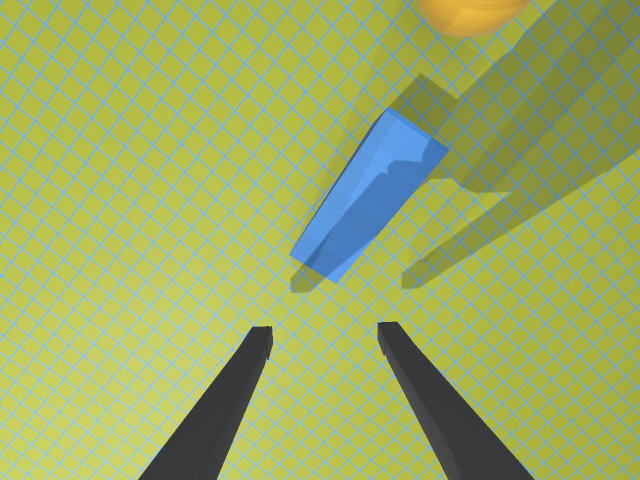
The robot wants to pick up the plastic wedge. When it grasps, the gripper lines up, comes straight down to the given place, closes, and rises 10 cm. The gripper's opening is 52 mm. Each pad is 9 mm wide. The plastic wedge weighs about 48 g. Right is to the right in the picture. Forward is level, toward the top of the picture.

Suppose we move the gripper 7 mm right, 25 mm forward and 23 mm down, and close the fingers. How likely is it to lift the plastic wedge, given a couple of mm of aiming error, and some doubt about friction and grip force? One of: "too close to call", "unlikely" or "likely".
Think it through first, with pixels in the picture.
Open fingertips: [290, 273] and [384, 270]
Their height above the table: 6 mm
Way in: clear.
The fingers overlap it by 3 mm from their tips.
They meet a corner or a slope.
That's too steep for friction to hold.
Answer: unlikely
